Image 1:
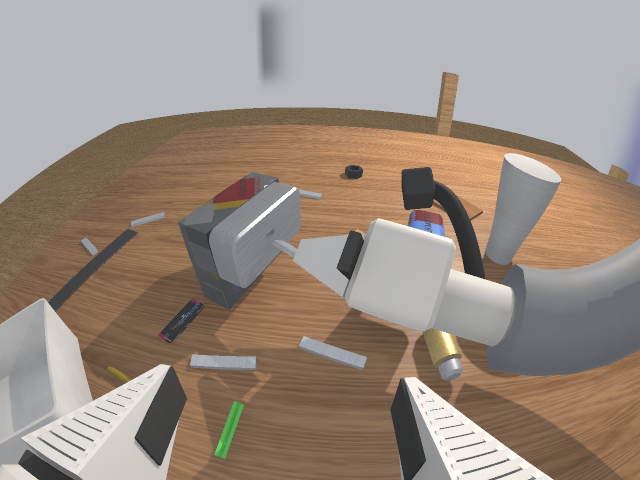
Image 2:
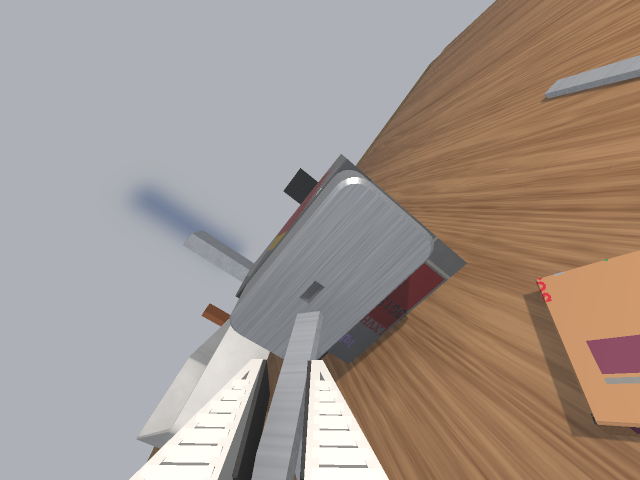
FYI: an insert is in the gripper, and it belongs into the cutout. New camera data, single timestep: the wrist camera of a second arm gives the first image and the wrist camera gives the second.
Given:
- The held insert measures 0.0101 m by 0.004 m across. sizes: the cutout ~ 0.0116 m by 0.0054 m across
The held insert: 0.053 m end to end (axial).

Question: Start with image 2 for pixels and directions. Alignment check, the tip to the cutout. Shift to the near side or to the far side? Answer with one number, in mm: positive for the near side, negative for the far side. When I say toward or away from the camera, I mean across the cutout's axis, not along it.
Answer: 4.5

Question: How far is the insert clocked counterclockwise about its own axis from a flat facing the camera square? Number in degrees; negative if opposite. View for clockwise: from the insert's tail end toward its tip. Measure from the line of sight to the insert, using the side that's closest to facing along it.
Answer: 31.0

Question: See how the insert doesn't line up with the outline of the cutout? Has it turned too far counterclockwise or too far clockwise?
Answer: clockwise

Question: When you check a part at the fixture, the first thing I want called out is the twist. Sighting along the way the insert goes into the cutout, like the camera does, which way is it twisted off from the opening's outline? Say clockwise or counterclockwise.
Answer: clockwise

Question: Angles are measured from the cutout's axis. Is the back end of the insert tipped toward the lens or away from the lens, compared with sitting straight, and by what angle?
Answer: Away from the lens, 12.2°

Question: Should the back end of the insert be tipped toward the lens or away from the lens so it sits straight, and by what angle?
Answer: Toward the lens, 12.2°

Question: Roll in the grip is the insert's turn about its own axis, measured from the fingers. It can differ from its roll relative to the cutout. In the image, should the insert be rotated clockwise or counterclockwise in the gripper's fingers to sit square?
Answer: clockwise

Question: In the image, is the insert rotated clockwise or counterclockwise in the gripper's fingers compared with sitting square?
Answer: counterclockwise

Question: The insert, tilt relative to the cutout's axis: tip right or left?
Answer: Right

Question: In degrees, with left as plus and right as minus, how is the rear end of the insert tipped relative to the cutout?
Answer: +8.0°
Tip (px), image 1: (277, 242)
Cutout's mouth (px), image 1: (270, 234)
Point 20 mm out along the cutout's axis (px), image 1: (291, 241)
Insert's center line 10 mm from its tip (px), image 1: (286, 247)
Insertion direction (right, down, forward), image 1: [-0.90, -0.27, 0.34]
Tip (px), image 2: (310, 315)
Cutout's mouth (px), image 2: (311, 292)
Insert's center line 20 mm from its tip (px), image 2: (298, 363)
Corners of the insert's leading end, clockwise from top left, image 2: (297, 313), (319, 311), (323, 317), (301, 319)
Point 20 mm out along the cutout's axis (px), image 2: (309, 325)
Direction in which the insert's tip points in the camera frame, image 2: [0.16, -0.55, 0.82]
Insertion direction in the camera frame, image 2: [0.00, -0.38, 0.93]
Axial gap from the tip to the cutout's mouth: 9.6 mm
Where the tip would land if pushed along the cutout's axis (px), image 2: (311, 300)
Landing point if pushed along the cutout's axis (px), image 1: (268, 239)

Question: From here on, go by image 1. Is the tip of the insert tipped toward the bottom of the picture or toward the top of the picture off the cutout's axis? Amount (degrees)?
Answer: 10.1° up

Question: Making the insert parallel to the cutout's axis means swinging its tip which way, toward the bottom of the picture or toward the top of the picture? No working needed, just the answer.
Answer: Down
